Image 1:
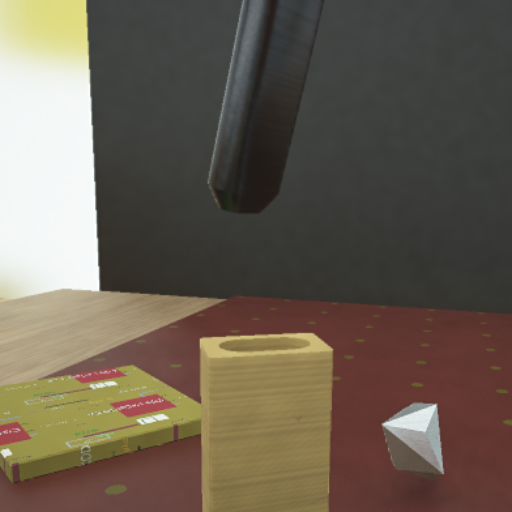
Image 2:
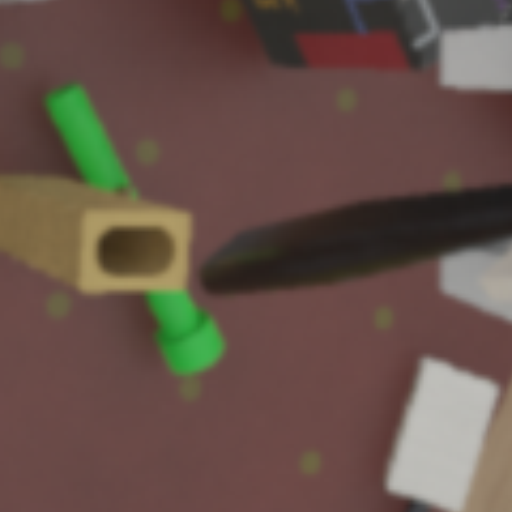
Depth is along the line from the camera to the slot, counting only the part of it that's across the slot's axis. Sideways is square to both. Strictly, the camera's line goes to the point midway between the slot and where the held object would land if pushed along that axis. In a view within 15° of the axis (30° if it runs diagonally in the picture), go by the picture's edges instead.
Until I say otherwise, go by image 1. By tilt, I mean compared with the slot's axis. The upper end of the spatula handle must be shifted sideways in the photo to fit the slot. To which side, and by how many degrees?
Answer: Left, 12°

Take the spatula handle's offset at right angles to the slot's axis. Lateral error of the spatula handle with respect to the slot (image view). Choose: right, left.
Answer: Left

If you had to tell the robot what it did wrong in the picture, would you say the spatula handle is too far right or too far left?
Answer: I'd say it's too far left.

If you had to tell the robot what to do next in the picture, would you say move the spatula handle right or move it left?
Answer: I'd say move it right.

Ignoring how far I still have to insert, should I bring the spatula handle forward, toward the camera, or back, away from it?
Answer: I should bring it back.

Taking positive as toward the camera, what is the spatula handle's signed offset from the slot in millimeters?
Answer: +3 mm

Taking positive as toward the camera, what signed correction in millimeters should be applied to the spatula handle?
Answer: -3 mm

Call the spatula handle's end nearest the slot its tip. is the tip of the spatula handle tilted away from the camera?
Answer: yes
